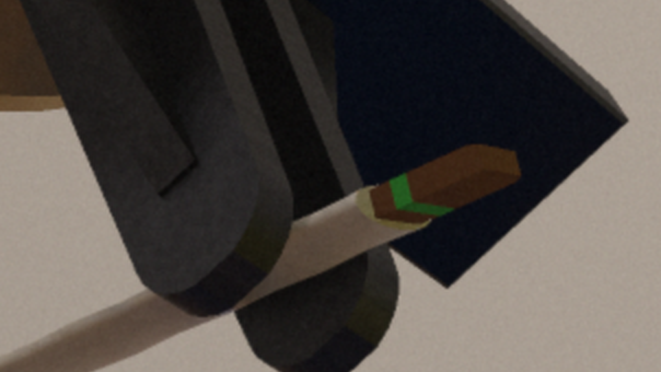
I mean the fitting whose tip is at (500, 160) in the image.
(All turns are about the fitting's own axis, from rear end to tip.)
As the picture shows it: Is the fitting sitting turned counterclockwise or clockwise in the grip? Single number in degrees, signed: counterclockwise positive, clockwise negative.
24
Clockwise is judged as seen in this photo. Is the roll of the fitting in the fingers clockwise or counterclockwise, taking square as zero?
Counterclockwise
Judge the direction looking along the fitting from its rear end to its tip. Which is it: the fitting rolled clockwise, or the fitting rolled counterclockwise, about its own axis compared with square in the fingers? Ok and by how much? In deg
Clockwise, 24°
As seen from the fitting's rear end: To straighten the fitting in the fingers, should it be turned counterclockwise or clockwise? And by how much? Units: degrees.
Counterclockwise, 24°
